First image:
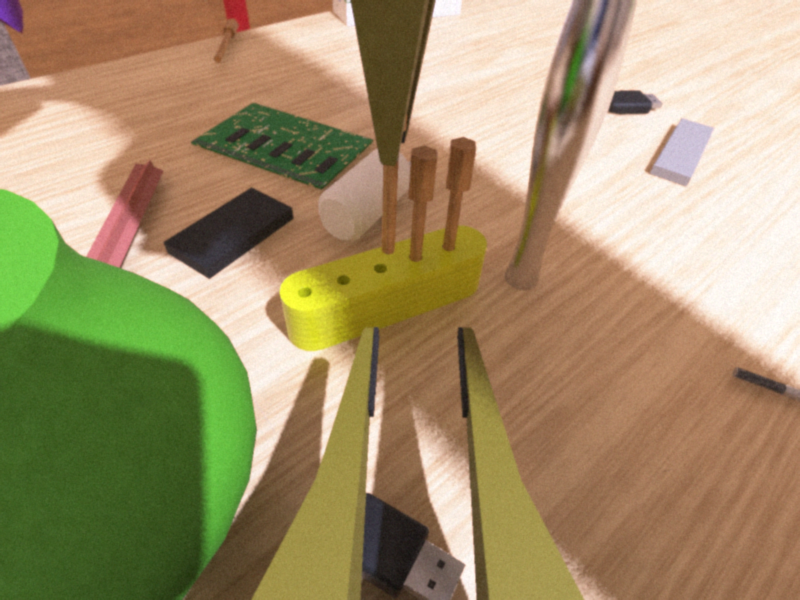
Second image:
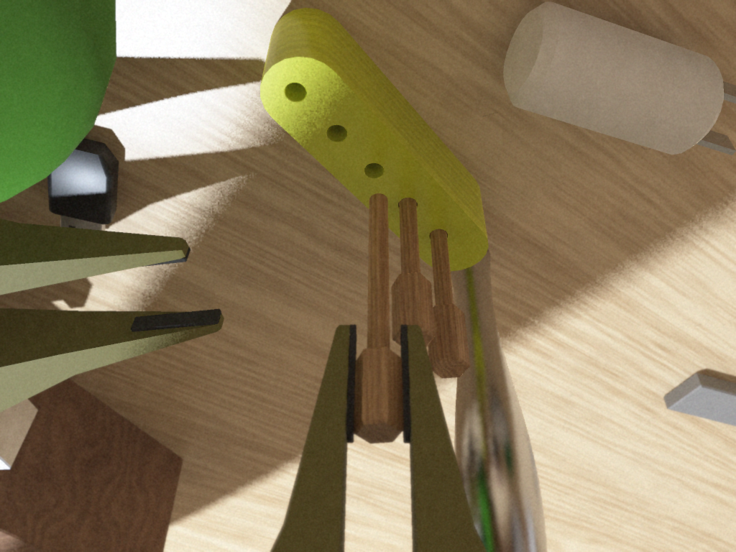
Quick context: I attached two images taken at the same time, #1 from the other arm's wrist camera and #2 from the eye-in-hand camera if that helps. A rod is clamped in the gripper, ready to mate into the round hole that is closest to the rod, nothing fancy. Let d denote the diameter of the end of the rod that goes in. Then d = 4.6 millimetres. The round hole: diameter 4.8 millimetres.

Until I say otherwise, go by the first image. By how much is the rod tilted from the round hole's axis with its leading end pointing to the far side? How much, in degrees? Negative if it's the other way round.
0
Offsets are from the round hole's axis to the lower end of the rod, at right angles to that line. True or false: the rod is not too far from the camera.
False
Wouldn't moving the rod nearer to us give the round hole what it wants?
Yes
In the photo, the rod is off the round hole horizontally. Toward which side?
The right side
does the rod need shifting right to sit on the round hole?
no
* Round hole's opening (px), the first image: (380, 268)
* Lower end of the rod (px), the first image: (388, 250)
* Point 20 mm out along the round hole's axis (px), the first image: (381, 224)
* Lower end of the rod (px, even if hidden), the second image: (378, 199)
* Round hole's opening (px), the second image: (374, 171)
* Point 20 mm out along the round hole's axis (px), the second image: (373, 226)
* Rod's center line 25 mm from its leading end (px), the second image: (378, 275)
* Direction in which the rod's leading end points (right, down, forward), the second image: [0.01, -0.74, 0.67]
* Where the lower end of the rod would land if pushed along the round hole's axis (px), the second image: (378, 178)
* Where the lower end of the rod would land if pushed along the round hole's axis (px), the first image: (387, 267)
